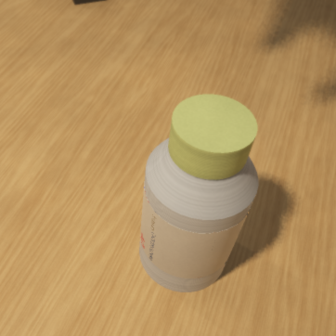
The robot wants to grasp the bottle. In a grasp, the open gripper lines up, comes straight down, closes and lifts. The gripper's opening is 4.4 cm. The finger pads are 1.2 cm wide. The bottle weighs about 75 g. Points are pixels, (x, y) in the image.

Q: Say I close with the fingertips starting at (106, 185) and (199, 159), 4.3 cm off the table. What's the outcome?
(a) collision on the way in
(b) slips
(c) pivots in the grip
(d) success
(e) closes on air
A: a
